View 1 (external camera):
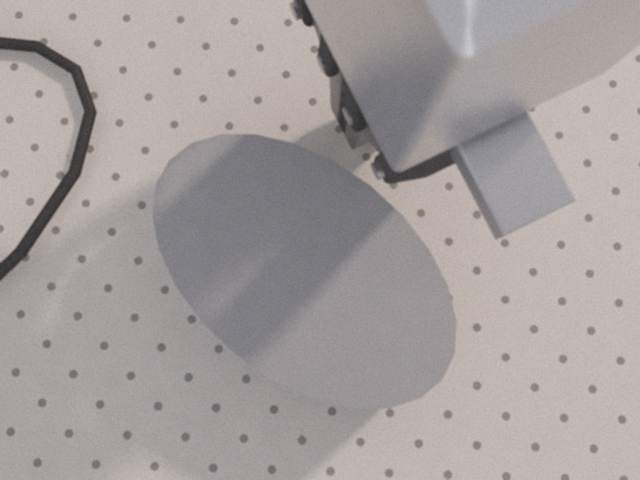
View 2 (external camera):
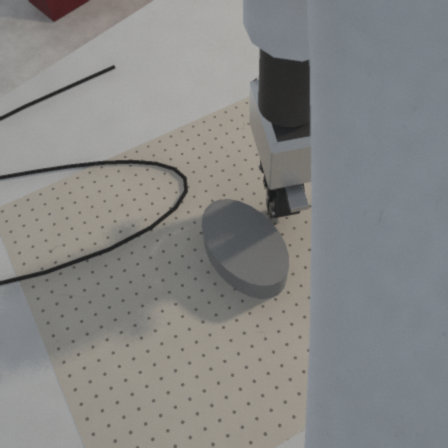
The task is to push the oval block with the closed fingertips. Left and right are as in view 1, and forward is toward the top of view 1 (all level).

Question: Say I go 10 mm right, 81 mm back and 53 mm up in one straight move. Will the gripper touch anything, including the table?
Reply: Yes
